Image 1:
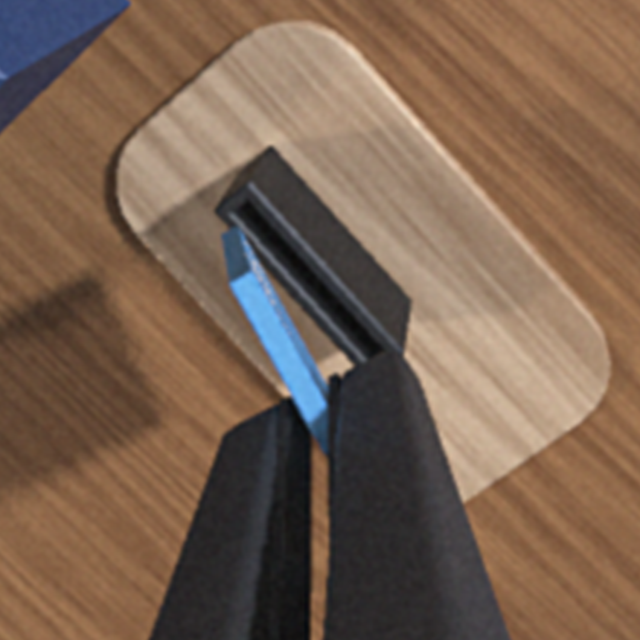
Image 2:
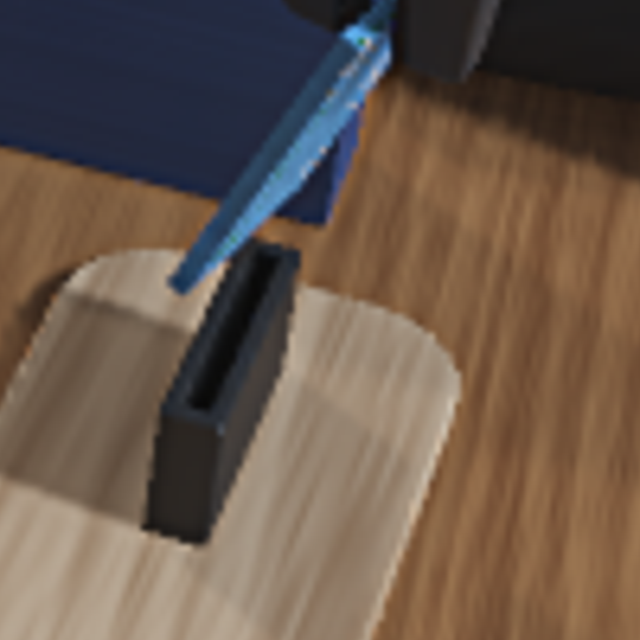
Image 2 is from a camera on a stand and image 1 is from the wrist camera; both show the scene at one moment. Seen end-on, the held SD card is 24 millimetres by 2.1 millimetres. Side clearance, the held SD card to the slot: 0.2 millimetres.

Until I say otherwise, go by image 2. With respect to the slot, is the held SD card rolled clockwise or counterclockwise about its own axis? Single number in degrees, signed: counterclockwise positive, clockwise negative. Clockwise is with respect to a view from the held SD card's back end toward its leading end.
-12

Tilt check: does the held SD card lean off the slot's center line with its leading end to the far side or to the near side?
far side

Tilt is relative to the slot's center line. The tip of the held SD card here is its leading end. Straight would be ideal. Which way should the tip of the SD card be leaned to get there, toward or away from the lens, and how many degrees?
Toward the lens, 2°

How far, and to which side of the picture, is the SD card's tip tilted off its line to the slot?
22° to the left

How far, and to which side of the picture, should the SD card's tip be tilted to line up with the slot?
22° to the right

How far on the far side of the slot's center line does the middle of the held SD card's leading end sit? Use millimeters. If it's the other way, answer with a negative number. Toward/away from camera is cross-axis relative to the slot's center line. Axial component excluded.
1

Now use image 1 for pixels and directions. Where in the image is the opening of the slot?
(308, 283)

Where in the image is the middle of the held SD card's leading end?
(282, 324)

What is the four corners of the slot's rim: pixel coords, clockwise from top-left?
(232, 214), (247, 201), (384, 352), (369, 364)

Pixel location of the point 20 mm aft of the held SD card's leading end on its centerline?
(299, 370)

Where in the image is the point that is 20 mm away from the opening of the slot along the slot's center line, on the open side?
(276, 371)

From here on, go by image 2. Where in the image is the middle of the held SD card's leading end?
(232, 235)

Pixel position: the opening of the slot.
(233, 326)

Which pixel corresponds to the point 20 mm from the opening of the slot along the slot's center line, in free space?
(259, 147)

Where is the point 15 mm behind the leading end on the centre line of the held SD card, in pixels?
(313, 123)

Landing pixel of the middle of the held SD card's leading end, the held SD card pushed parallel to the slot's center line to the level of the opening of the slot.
(220, 318)

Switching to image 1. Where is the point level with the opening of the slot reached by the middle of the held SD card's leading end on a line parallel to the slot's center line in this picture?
(296, 286)
